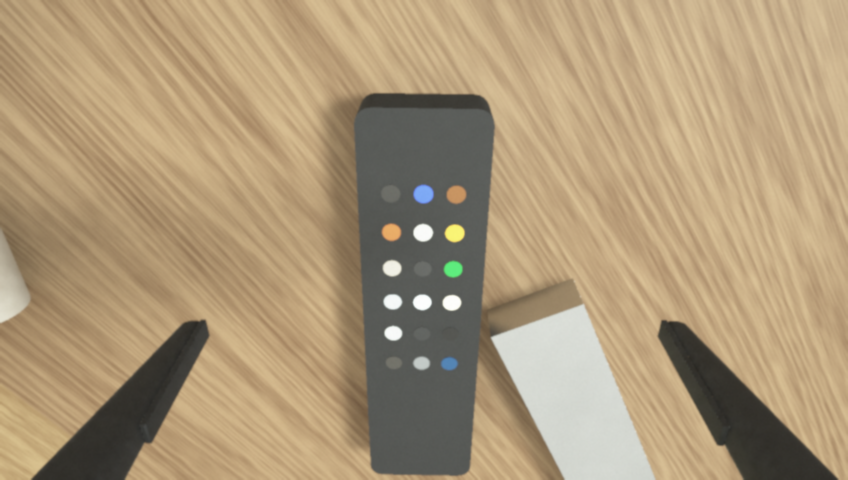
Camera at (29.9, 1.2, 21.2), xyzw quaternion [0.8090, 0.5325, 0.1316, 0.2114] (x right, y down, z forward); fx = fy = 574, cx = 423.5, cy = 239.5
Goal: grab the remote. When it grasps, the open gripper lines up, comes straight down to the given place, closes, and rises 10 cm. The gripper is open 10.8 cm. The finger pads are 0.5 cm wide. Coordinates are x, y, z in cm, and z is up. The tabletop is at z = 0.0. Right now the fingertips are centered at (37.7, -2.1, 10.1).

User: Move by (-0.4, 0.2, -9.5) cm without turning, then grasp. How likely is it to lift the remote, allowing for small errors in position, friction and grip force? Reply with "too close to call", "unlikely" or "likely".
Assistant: likely

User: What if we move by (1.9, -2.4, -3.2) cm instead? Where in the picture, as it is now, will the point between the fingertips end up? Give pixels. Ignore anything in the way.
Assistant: (384, 332)

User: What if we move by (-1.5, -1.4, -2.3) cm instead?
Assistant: (361, 248)
